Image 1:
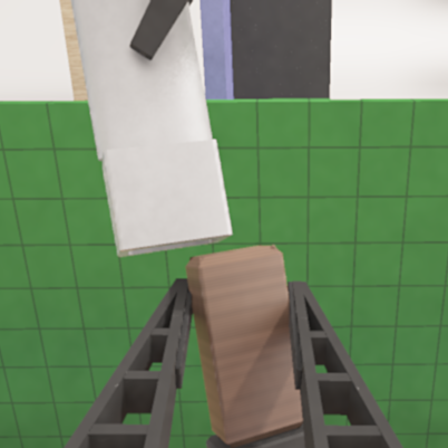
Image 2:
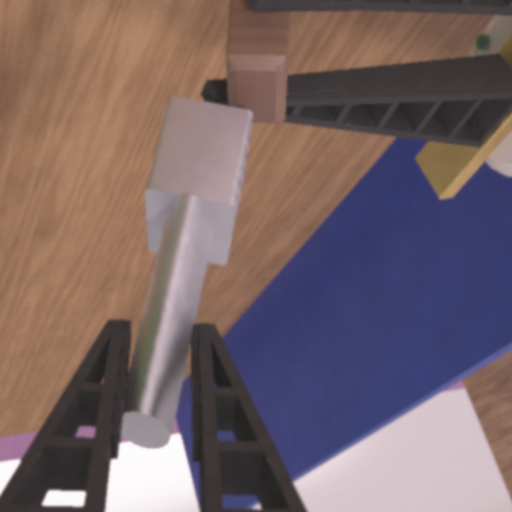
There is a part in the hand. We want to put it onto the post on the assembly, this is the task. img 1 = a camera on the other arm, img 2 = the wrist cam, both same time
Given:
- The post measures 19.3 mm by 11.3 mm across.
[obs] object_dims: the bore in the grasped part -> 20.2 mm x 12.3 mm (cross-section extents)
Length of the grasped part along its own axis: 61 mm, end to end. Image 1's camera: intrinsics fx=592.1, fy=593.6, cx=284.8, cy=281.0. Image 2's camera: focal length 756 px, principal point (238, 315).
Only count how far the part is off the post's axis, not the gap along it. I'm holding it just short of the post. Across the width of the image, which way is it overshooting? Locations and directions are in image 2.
To the left.
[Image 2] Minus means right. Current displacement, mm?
8.8 mm
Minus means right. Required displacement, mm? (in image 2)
-8.8 mm
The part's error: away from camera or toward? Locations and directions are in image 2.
Away from the camera.
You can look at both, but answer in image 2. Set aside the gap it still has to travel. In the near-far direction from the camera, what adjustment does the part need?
Move it nearer the camera.
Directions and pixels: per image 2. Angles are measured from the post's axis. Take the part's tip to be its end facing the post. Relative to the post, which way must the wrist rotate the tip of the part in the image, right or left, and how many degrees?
Left, 6 degrees
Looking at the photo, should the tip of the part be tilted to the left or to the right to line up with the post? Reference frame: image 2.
To the left.
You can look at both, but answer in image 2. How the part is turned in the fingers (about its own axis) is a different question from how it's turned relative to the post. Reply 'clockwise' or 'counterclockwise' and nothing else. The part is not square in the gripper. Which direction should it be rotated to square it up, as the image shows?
clockwise
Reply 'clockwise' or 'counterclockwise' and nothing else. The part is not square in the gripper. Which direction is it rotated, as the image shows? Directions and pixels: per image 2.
counterclockwise
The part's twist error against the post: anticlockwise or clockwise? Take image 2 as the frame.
The twist error is clockwise.
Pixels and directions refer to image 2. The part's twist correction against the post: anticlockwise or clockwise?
The twist correction is anticlockwise.
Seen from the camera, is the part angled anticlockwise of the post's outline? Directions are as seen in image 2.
No
